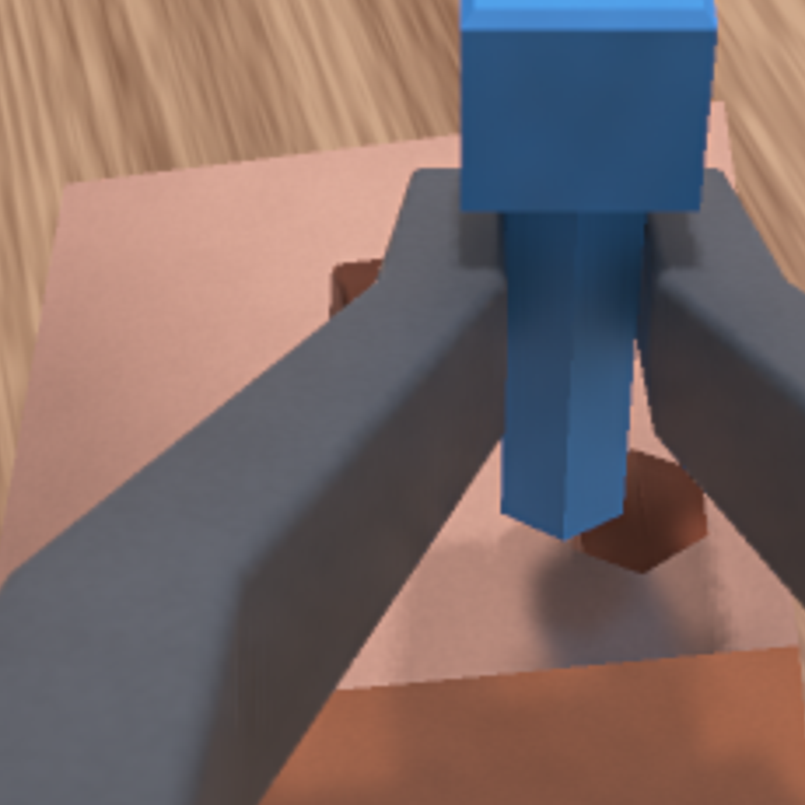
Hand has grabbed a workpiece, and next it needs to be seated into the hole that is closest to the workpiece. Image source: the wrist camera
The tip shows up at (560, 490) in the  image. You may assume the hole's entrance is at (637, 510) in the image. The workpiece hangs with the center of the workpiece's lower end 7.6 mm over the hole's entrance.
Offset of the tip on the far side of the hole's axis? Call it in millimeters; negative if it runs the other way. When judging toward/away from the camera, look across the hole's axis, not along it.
-2

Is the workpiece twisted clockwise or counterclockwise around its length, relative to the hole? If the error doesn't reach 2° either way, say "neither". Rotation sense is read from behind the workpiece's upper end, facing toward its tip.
neither

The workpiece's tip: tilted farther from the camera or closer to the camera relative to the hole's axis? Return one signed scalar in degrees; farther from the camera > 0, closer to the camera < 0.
-1.9

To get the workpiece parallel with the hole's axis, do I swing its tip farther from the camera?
Yes

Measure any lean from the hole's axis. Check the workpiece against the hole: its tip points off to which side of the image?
Left

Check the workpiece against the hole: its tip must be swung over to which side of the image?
Right

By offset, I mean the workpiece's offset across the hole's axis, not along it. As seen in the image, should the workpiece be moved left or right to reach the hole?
Right

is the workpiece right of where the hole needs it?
no
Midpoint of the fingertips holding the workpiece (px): (567, 242)
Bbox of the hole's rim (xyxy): [569, 451, 707, 571]
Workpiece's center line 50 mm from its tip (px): (579, 64)
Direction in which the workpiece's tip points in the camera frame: [0.00, 0.73, 0.69]
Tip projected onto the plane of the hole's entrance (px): (571, 538)
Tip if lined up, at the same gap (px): (629, 461)
